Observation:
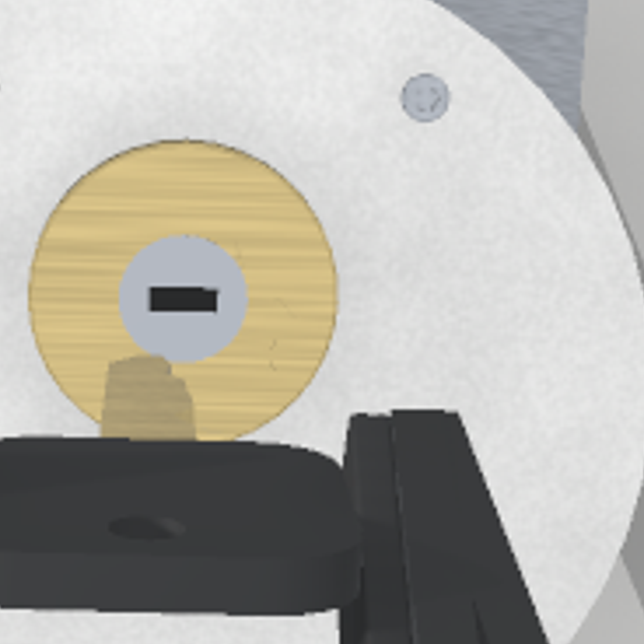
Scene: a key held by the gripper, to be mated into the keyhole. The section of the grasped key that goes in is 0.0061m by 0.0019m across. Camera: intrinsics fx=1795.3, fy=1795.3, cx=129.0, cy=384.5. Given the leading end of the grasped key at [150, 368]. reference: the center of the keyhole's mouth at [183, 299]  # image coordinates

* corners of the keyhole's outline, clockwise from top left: [148, 286], [218, 288], [217, 312], [148, 310]
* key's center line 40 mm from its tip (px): [146, 531]
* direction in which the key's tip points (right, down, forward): [0.02, -0.23, 0.97]
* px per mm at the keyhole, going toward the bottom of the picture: 10.5
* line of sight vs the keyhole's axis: 10°
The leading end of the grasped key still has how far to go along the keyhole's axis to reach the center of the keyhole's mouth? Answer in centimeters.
Can't tell exactly when looking along the axis: about 2.90 to 4.70 cm. A side view would settle it.
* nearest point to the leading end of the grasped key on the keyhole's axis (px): [188, 382]
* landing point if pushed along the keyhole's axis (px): [152, 288]
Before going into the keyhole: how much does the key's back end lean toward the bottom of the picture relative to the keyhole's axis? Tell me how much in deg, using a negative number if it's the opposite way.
0
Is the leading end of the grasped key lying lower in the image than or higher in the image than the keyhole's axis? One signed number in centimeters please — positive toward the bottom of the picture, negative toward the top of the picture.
-0.11
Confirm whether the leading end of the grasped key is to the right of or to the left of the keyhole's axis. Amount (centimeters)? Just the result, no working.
left, 0.29 cm
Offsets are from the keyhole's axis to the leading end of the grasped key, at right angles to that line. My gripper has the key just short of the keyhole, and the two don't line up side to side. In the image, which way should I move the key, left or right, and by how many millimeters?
Right, 2.9 mm
